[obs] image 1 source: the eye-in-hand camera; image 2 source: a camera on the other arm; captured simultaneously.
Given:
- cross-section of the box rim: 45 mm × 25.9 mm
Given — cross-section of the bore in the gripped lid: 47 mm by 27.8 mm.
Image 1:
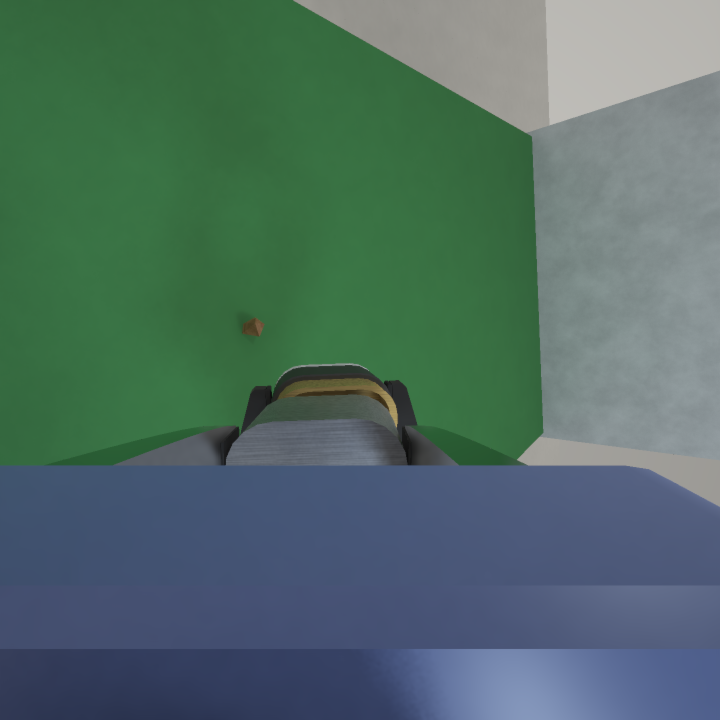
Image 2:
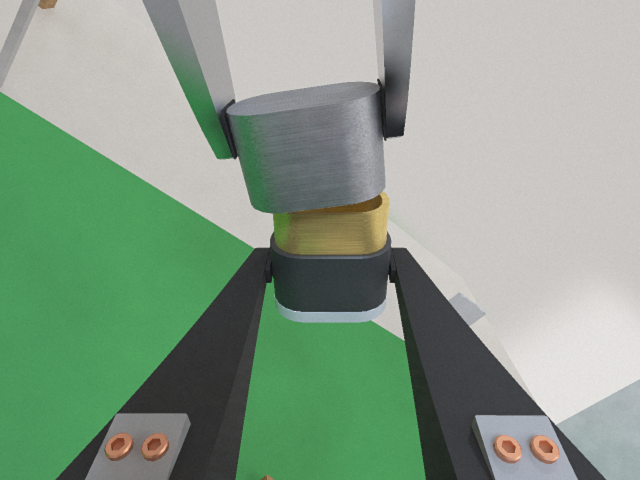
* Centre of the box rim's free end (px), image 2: x=330, y=198
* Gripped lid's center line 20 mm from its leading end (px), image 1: x=320, y=458
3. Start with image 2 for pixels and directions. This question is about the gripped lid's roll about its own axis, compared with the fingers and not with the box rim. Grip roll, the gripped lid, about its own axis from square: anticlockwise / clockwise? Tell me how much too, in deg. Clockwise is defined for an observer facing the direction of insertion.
Anticlockwise, 2°
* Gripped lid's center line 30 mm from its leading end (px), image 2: x=304, y=107
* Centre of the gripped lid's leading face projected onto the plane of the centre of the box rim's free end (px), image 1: x=323, y=434
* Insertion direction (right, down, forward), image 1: [-0.13, -0.12, 0.98]
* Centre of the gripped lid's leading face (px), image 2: x=317, y=190
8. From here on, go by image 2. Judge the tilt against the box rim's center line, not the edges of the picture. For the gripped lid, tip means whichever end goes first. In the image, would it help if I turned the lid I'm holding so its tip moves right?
No
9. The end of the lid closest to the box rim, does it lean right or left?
It leans right.
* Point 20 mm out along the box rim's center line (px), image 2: x=330, y=148
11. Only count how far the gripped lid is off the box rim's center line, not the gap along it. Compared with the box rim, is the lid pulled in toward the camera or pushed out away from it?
Pulled in
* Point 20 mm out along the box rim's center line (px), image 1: x=342, y=437
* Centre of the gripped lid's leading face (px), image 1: x=324, y=438
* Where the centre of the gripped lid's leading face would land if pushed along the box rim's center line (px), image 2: x=318, y=203
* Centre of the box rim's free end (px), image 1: x=336, y=421
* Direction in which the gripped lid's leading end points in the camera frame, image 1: [0.00, -0.13, 0.99]
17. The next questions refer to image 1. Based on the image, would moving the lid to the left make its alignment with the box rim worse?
Yes
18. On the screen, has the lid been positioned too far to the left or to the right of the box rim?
It has been positioned too far to the left.
